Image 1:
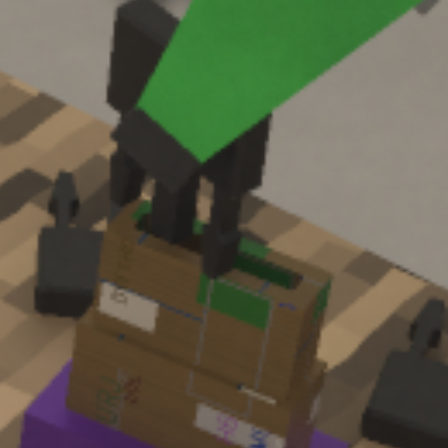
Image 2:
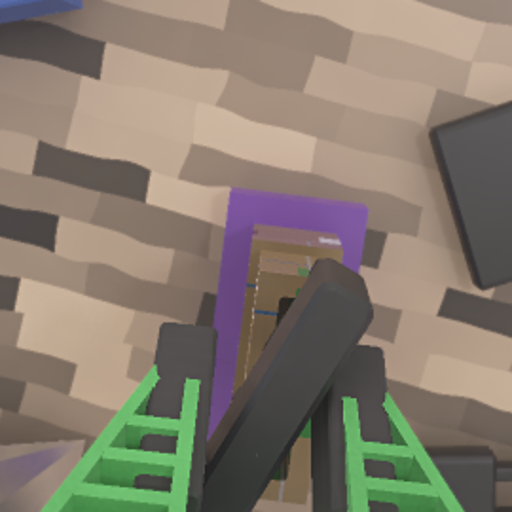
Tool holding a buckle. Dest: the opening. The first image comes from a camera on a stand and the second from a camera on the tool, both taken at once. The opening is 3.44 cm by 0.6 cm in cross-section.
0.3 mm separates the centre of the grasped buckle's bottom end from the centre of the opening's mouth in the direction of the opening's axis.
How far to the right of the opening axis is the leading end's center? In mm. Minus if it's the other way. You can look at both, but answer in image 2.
+1.0
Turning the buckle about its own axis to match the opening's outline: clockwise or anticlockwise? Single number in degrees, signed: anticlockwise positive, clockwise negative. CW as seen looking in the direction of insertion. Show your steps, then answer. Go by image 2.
Across its leading end, its midline runs from (273,330) to (300,345)
Matched to the opening, that would run from (271,335) to (302,339)
So it's rolled about 23° clockwise
Answer: +23
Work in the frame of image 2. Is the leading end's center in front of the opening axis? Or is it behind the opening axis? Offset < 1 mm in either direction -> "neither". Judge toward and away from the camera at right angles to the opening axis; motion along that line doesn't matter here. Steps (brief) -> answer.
Image 2: leading end at (286,337), opening at (283,390)
Image 1: leading end at (170,233), opening at (217,251)
Let g be the gap along the axis, d the offset away from image 2's camera, and s the offset to the right in image 2
s ≈ 1.0 mm
In image 2 it looks -9.4 mm out along the axis: 0.29 g + 0.96 d - 0.01 s = -9.4
In image 1 it looks 1.7 mm out along the axis: 0.8 g - 0.09 d + 0.59 s = 1.7
Solving: g = 0.3 mm, d = -9.9 mm
Answer: in front
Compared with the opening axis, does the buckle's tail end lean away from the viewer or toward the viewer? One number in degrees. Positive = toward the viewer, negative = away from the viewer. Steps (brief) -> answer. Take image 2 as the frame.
If it were straight, the buckle would be seen about 14° from end-on
It's seen about 13° from end-on
Its tail end leans 14 - 13 = 1° toward the viewer, so its leading end points away from the viewer
Answer: +1
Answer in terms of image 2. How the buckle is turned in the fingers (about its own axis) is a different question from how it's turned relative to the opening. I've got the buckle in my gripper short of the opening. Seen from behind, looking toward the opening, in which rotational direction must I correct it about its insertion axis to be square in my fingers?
Counter-clockwise
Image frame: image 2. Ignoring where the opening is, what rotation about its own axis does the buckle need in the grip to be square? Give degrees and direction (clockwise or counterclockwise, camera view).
23° counterclockwise
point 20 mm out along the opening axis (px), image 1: (232,169)
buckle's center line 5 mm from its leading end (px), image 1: (172,214)
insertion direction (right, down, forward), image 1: [-0.03, 0.82, 0.57]
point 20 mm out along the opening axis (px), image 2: (284,426)
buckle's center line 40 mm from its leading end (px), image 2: (279,400)
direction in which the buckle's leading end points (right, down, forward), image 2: [0.09, -0.20, 0.97]
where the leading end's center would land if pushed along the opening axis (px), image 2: (286,337)
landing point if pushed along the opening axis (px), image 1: (170,235)
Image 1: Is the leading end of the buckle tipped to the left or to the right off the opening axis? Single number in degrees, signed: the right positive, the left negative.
+2
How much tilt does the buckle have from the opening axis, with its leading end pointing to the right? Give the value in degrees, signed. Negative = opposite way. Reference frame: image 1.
+2
